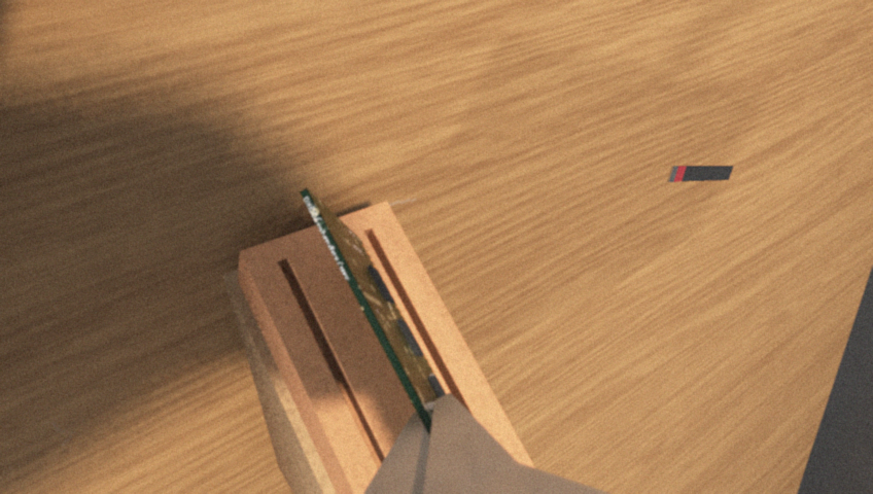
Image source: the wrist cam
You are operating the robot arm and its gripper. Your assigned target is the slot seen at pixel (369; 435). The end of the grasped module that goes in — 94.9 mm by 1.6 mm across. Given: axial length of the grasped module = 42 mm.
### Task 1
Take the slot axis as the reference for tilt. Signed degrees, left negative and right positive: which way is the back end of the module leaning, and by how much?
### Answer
-25°
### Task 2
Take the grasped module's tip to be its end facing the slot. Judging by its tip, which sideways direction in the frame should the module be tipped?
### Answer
Left
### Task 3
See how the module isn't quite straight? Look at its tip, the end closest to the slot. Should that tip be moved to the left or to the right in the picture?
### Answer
Left
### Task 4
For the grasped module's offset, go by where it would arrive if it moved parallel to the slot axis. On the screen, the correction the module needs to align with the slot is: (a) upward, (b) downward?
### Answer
(b) downward
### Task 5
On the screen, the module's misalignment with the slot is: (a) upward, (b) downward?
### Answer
(a) upward
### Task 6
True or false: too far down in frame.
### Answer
False
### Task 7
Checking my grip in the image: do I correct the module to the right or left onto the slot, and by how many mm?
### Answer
Left, 18.2 mm
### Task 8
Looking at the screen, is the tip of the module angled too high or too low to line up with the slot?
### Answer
Too high
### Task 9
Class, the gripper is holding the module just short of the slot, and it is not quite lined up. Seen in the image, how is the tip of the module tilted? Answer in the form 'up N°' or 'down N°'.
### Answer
up 13°
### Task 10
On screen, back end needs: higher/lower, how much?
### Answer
Higher, 13°
